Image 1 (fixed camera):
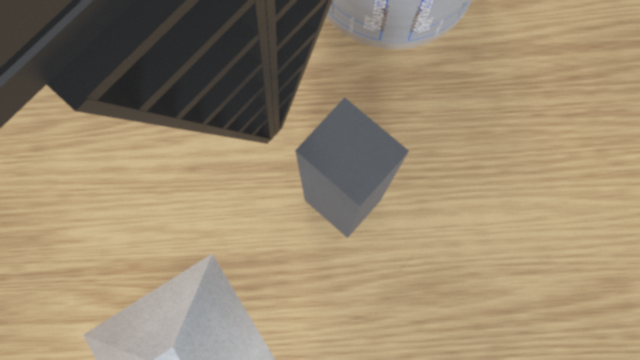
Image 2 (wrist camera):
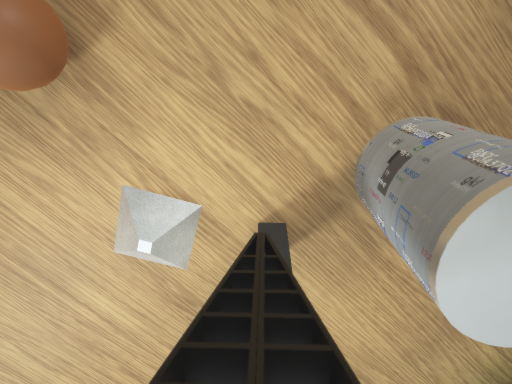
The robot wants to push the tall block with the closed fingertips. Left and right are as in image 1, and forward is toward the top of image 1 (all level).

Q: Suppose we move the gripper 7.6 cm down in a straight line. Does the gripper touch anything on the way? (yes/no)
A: yes
